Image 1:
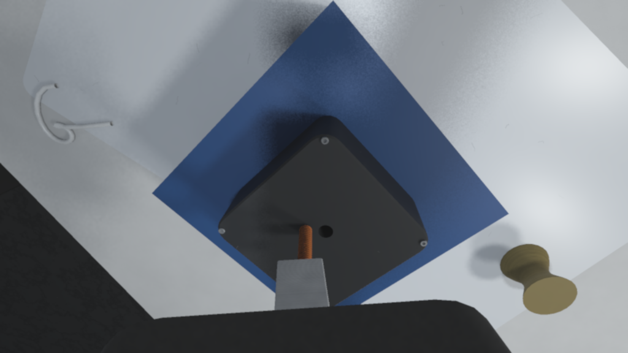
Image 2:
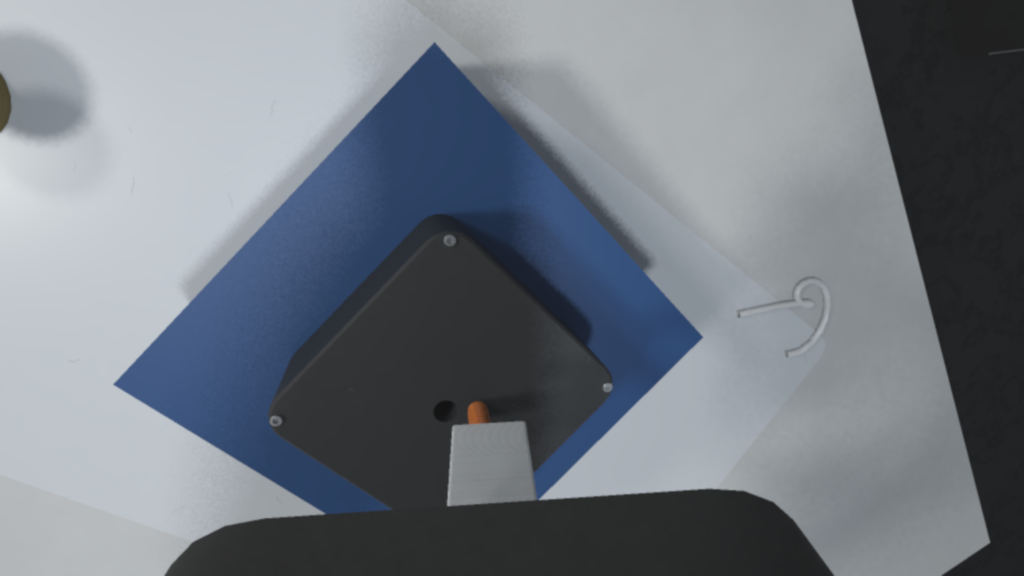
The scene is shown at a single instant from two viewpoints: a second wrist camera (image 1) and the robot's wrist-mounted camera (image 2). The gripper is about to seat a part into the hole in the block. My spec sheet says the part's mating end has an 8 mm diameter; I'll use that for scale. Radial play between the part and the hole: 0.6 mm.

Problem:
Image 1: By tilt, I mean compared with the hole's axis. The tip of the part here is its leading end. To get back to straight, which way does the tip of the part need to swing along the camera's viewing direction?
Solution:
Away from the camera
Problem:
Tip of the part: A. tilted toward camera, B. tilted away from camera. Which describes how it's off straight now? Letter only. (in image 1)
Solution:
A
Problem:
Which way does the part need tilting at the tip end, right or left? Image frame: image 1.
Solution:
Right
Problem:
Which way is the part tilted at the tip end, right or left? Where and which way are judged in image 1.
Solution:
Left
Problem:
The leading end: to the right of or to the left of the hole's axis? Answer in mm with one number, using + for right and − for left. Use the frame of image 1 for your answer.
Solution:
-12.3
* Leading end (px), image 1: (305, 229)
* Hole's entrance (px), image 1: (325, 231)
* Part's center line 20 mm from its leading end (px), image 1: (304, 252)
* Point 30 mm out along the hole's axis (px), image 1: (322, 263)
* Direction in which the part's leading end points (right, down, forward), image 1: [-0.01, -0.49, 0.87]
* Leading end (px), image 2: (477, 410)
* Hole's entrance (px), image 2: (445, 411)
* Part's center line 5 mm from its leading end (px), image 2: (478, 416)
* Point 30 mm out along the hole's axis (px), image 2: (454, 456)
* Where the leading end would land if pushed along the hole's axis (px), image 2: (477, 409)
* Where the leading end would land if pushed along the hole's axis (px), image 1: (305, 229)
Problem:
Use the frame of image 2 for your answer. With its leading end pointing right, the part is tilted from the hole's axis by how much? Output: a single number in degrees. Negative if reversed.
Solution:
4
